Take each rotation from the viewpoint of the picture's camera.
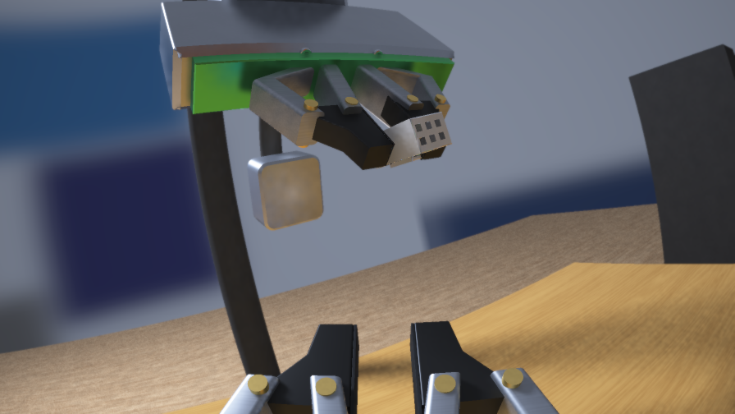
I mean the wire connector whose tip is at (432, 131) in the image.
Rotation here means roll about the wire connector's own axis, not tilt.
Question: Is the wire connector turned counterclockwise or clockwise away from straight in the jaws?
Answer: Counterclockwise
